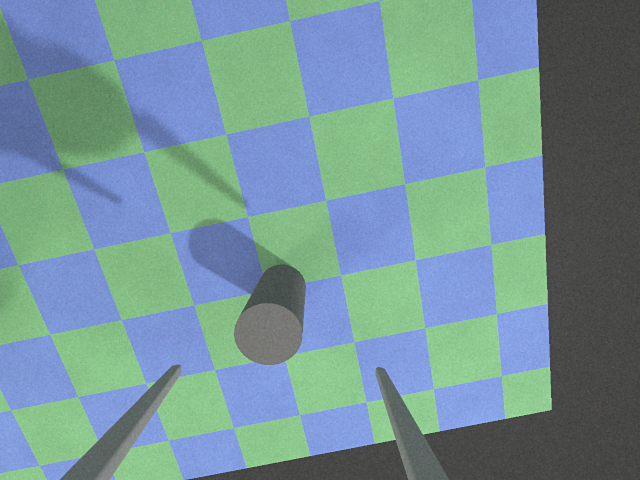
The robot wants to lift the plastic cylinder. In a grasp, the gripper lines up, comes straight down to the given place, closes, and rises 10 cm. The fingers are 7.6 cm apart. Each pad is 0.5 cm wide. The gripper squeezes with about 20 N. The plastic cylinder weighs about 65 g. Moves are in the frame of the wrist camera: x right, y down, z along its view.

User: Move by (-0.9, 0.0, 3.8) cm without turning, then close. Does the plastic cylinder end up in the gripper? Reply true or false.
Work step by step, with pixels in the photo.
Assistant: Open fingertips: (199, 336) and (344, 338)
Their height above the table: 7.1 cm
Way in: clear.
Between the pads: nothing. They close 0.2 cm short of it.
Answer: false

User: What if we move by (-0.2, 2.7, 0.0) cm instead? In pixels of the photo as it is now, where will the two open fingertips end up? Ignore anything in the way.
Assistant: (175, 439) and (370, 440)

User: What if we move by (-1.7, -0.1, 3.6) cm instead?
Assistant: (182, 334) and (329, 336)

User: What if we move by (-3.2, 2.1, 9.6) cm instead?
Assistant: (202, 337) and (306, 339)

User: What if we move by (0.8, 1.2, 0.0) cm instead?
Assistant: (203, 399) and (396, 401)

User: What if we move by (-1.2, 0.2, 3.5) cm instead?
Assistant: (191, 341) and (339, 343)

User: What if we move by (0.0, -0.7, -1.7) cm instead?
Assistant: (156, 370) and (385, 372)

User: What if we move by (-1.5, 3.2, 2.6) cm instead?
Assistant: (177, 410) and (335, 411)

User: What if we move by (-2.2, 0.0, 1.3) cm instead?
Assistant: (146, 354) and (320, 357)
